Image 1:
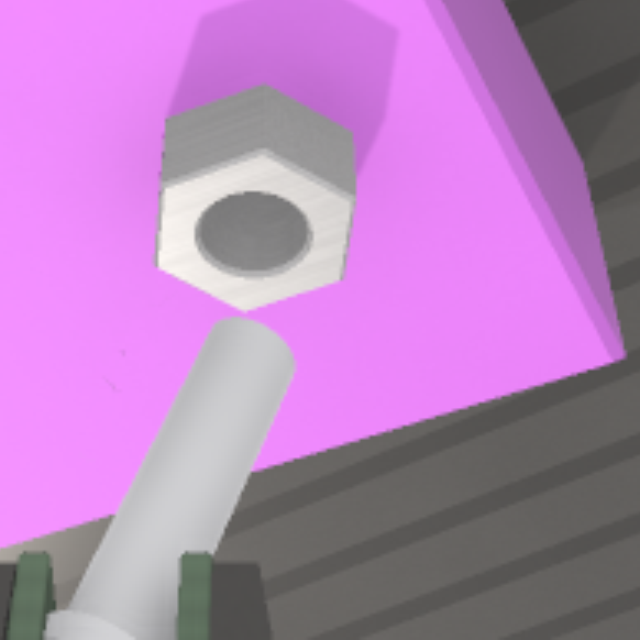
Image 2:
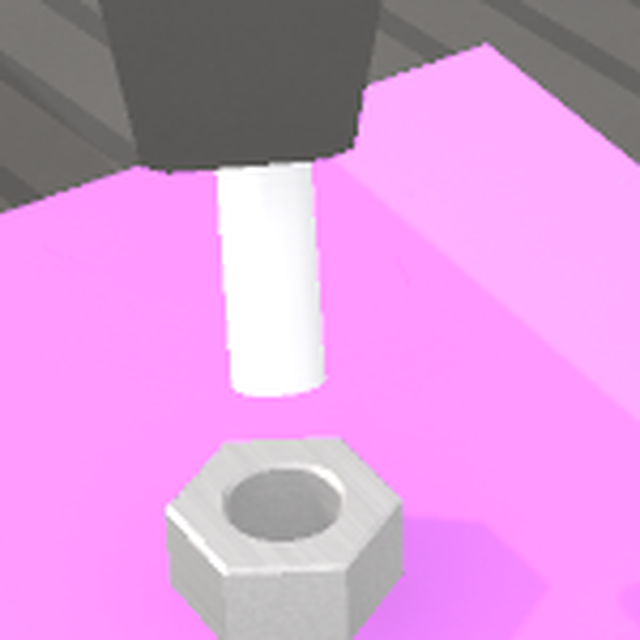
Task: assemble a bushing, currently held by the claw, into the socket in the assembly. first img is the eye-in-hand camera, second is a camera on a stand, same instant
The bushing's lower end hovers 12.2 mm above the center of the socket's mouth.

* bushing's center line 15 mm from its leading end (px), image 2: [265, 198]
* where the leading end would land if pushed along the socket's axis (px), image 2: [283, 501]
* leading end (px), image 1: [251, 353]
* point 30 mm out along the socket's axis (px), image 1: [247, 564]
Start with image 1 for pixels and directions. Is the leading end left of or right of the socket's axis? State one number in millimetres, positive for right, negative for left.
0.0
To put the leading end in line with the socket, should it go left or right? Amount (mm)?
0.0 mm
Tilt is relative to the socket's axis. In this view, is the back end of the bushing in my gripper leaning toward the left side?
Yes
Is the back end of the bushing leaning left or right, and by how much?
Left, 21°
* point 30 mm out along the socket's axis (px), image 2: [270, 196]
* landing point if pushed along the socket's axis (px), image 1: [253, 235]
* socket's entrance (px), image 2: [283, 500]
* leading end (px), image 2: [278, 382]
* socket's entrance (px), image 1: [253, 235]
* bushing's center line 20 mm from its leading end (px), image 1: [144, 575]
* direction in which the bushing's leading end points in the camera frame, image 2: [0.05, 0.97, 0.22]
